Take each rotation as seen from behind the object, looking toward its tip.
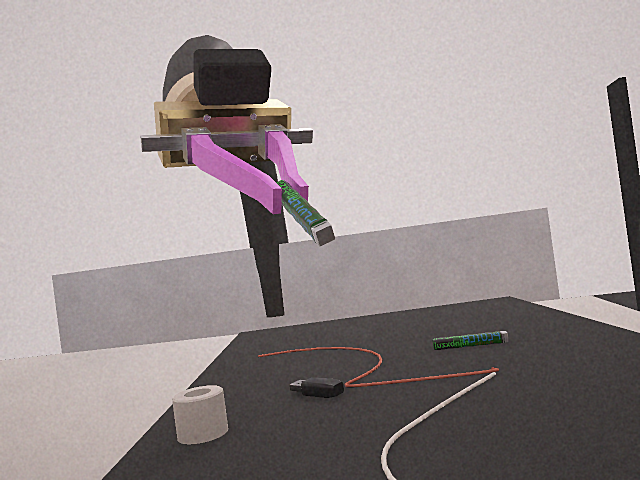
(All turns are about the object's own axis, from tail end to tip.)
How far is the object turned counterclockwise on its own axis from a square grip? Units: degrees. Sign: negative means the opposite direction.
-20
